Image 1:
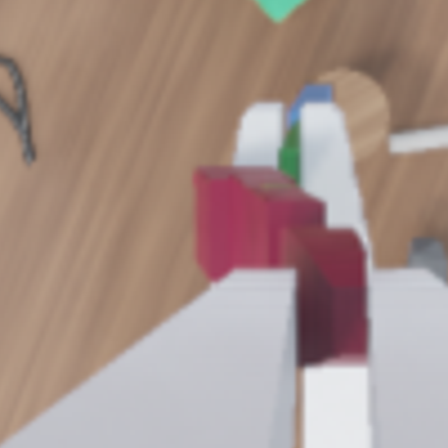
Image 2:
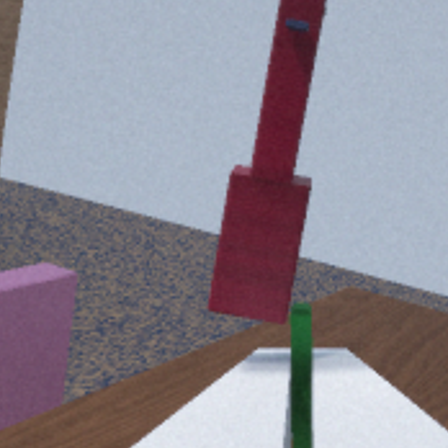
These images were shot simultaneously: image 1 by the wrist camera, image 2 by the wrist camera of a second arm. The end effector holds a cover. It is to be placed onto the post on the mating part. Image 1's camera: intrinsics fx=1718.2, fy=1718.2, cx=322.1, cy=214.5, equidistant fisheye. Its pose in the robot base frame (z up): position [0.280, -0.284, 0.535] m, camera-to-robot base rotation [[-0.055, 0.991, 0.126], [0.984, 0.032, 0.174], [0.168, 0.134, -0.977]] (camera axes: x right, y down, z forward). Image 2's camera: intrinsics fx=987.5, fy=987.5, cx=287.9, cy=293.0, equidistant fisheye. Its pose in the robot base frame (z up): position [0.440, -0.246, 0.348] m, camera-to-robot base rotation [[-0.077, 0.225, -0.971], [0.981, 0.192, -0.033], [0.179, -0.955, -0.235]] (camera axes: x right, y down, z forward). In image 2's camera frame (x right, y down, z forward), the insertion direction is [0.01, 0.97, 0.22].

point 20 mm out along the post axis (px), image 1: (282, 186)
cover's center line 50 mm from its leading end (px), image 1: (290, 266)
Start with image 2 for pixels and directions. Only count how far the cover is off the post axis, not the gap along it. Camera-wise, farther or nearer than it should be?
Nearer
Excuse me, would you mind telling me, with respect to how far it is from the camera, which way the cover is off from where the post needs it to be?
Too near the camera
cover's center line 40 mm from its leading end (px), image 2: (300, 19)
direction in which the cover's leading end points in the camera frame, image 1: [-0.17, -0.11, 0.98]
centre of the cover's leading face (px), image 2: (248, 307)
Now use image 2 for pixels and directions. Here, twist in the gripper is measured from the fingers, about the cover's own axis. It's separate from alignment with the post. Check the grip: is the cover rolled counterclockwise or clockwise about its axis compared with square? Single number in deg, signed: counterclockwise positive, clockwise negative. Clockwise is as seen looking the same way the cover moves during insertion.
0
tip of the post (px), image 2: (301, 306)
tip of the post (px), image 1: (289, 170)
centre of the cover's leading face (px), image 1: (234, 214)
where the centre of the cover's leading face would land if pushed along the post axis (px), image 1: (235, 213)
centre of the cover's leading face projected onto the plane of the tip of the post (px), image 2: (249, 316)
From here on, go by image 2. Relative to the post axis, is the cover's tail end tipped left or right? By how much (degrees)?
right, 11 degrees
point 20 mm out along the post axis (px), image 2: (299, 167)
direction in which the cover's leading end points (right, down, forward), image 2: [-0.18, 0.96, 0.21]
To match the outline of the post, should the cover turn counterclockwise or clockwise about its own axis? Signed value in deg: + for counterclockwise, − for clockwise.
0
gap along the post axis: 0.1 cm
